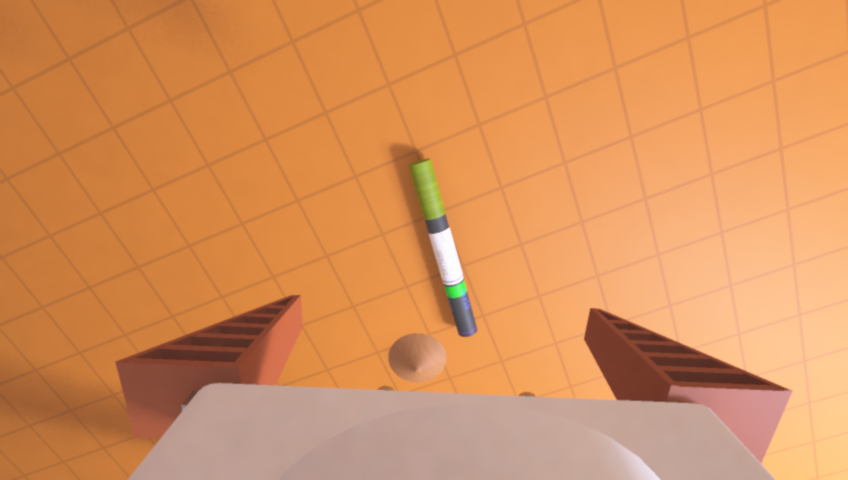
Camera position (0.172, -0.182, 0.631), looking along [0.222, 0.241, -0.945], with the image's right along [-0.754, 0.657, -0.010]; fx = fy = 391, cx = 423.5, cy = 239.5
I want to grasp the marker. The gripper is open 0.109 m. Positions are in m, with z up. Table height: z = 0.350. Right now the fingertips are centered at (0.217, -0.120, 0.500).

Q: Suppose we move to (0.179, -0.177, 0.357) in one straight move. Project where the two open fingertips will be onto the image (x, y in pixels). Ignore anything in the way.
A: (342, 113) and (505, 121)

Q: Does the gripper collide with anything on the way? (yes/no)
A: no
